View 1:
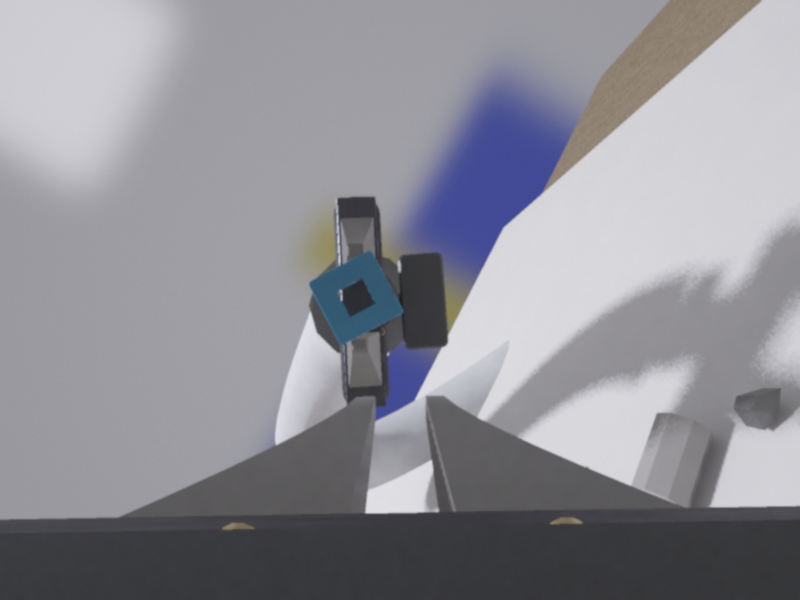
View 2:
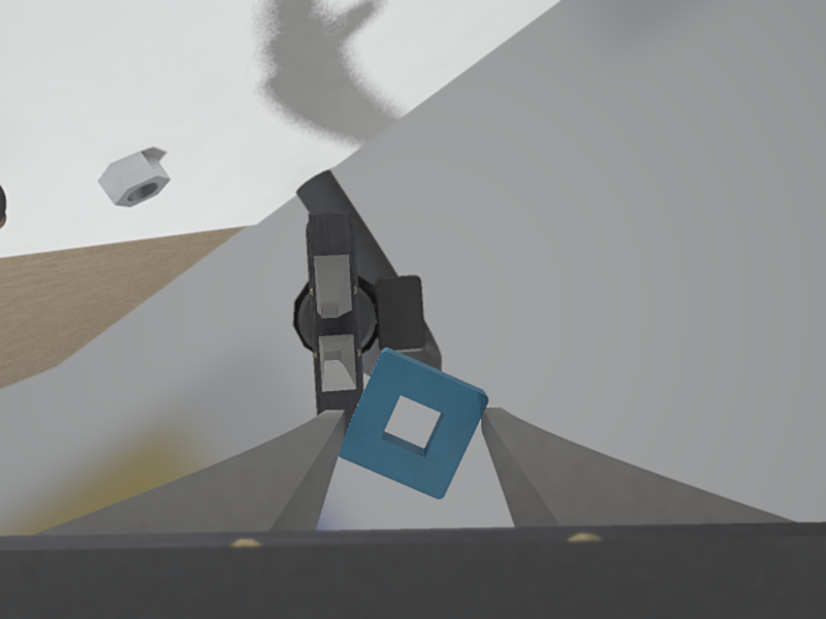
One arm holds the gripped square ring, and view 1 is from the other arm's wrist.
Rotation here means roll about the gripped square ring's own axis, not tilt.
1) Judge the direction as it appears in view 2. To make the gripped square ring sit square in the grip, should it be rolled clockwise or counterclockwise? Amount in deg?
25.0° counterclockwise
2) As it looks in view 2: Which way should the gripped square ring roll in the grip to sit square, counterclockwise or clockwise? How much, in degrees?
25.0° counterclockwise
